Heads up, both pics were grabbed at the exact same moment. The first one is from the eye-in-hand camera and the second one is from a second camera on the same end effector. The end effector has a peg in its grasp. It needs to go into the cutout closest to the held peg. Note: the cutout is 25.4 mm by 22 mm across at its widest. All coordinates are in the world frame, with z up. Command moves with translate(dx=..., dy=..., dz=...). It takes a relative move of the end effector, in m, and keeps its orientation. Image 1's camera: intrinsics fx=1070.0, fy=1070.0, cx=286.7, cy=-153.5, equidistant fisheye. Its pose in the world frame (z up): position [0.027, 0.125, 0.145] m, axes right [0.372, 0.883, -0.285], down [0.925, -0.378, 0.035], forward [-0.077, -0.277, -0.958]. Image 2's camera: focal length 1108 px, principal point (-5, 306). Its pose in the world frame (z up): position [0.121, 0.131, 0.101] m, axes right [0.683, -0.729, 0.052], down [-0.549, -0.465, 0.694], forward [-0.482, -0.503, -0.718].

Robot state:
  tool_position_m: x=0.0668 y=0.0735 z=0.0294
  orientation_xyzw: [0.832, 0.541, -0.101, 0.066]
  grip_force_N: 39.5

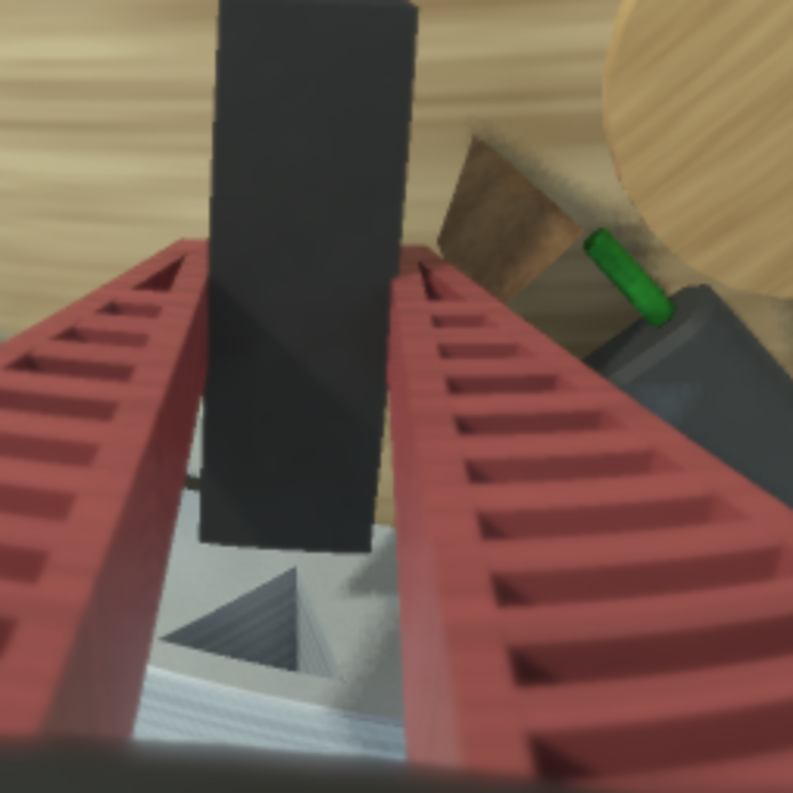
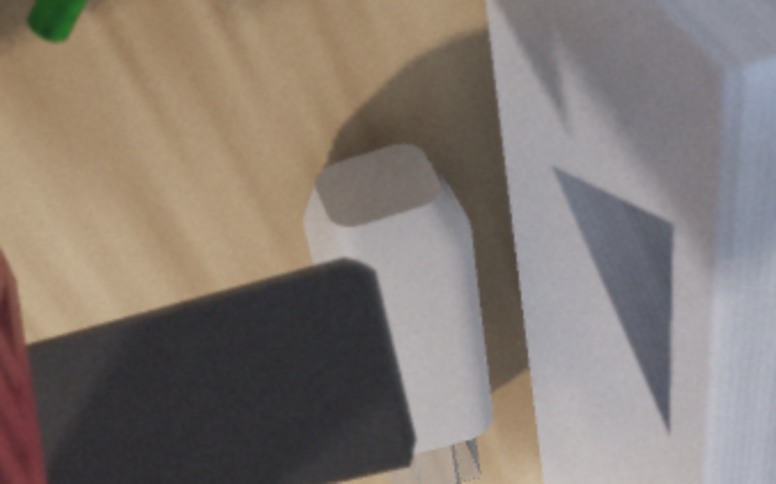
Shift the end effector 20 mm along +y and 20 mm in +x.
translate(dx=0.0200, dy=0.0200, dz=0.0000)
